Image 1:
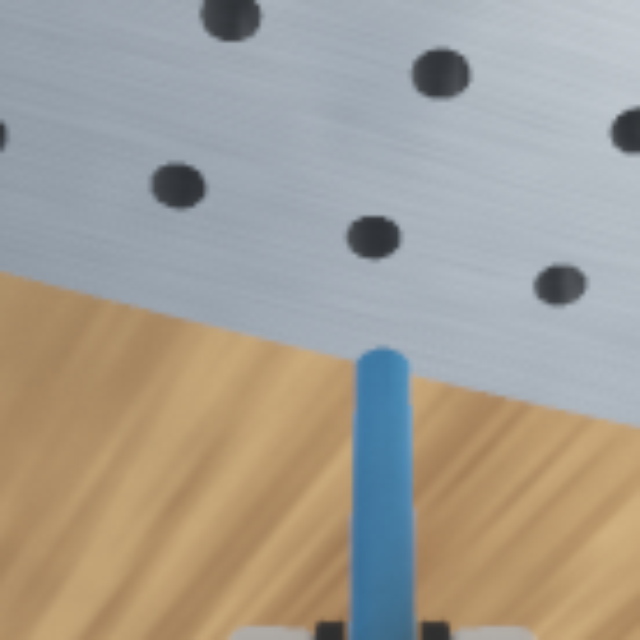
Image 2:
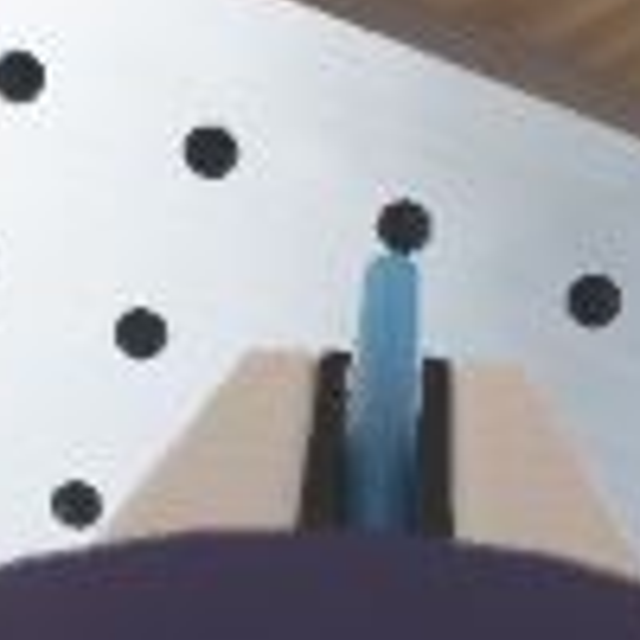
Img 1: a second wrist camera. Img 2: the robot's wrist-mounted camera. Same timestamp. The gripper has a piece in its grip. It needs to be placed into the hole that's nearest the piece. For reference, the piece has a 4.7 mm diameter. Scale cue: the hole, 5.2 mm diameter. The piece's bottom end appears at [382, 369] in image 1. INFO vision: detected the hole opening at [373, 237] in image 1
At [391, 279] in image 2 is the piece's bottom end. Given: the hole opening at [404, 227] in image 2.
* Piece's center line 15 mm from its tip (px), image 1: [382, 497]
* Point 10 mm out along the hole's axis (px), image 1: [372, 307]
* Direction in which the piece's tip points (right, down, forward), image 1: [0.00, -0.54, 0.84]
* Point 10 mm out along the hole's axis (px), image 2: [403, 259]
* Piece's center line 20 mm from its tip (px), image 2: [385, 370]
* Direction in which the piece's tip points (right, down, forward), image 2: [0.05, -0.32, 0.95]
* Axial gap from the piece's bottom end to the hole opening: 0.0175 m
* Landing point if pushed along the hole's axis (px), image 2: [395, 221]
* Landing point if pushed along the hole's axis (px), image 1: [383, 241]

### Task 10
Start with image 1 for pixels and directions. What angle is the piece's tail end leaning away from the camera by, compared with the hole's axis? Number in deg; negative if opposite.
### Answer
-2

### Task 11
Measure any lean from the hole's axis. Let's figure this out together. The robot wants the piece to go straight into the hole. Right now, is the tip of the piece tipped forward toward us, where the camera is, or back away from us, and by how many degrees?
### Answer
Back away from us, 2 degrees.

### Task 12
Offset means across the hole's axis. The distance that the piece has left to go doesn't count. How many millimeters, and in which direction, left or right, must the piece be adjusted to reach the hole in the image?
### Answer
0.9 mm, left

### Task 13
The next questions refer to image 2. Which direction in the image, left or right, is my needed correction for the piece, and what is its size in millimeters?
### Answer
Right, 0.9 mm

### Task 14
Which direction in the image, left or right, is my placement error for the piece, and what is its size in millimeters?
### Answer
Left, 0.9 mm
